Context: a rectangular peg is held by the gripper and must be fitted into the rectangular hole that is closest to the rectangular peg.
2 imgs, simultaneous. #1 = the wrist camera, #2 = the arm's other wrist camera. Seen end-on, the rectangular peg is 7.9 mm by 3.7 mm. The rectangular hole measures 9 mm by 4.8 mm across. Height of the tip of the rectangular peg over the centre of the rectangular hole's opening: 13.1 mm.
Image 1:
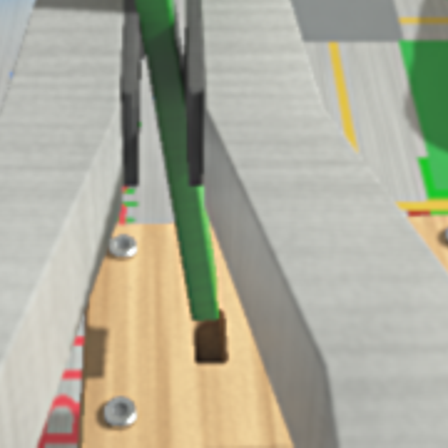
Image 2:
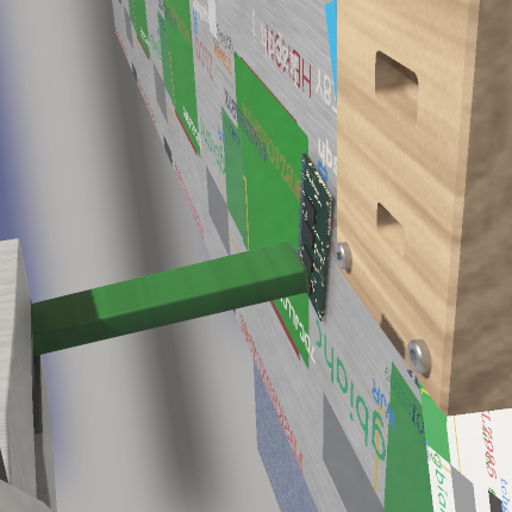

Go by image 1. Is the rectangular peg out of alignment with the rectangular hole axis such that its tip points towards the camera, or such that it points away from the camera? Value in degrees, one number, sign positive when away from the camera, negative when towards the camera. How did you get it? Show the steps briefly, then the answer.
Tip at (204, 297)
30 mm back along its center line: (176, 128)
If it were straight, that would be at (206, 128)
The difference has a component of 1.1 px away from the camera
At about 5.96 px/mm, that's 1.1 / 5.96 = 0.2 mm
Its tail end leans asin(0.2 / 30) = 0° that way
So: 0
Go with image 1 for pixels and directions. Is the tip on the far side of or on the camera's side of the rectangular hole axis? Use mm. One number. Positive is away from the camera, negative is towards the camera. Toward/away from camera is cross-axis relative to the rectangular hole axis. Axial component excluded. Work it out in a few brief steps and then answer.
Image 1: tip at (204, 297), rectangular hole at (210, 336)
Image 2: tip at (300, 265), rectangular hole at (390, 229)
Let g be the gap along the axis, d the offset away from image 1's camera, and s the offset to the right in image 1
s ≈ -0.9 mm
In image 1 it looks 4.7 mm out along the axis: 0.6 g + 0.8 d = 4.7
In image 2 it looks 11.4 mm out along the axis: 0.94 g + 0.28 d - 0.19 s = 11.4
Solving: g = 13.1 mm, d = -4.0 mm
So: -4.0
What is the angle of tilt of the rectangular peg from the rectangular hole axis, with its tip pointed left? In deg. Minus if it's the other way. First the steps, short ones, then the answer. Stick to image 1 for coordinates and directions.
Tip at (204, 297)
30 mm back along its center line: (176, 128)
If it were straight, that would be at (206, 128)
The difference has a component of 30.1 px left
At about 8.39 px/mm, that's 30.1 / 8.39 = 3.6 mm
Its tail end leans asin(3.6 / 30) = 7° that way, so its tip points right
So: -7
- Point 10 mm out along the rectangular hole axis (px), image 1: (211, 288)
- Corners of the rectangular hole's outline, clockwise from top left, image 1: (191, 309), (225, 308), (229, 364), (194, 365)
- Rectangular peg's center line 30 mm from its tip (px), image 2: (80, 318)
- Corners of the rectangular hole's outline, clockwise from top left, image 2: (377, 199), (405, 229), (403, 261), (376, 230)
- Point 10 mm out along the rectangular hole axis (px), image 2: (314, 240)
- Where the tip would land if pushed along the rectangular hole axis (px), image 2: (402, 250)
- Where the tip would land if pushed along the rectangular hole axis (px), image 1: (203, 361)
